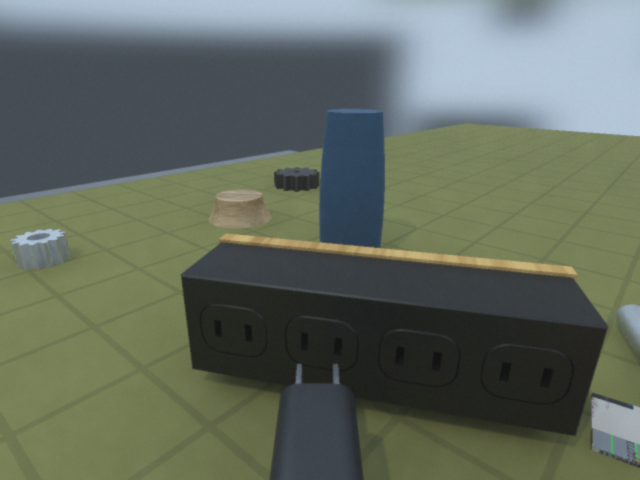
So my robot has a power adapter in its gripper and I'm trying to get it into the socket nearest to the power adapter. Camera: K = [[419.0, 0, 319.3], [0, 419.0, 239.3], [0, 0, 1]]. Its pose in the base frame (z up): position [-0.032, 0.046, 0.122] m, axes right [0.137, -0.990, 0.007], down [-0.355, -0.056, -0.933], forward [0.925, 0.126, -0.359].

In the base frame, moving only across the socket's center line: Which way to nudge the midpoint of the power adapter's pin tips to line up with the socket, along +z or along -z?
+z

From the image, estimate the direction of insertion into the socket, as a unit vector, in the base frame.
[0.99, -0.10, 0.00]

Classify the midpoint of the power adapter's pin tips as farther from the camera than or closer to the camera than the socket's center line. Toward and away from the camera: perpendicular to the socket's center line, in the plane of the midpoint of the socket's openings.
Farther

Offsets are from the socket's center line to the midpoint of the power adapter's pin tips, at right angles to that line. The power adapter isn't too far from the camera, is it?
Yes, it is.

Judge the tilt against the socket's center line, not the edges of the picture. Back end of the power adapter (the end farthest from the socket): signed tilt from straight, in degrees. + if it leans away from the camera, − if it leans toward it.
-5.1°

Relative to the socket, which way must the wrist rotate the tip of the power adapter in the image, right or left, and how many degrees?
Right, 12.7 degrees

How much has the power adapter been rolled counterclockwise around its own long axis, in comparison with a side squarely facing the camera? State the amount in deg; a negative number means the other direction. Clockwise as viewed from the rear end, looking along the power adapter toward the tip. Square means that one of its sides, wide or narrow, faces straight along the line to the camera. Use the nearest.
0.0

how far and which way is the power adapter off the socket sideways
2.3 mm right

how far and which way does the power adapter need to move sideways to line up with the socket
2.3 mm left
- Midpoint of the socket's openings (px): (321, 344)
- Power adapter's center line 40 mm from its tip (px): (316, 468)
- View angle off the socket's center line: 37.1°
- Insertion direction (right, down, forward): [0.24, -0.35, 0.91]
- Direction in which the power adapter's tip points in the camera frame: [0.00, -0.34, 0.94]
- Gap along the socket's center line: 9.7 mm
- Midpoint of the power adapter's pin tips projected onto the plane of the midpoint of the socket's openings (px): (323, 354)
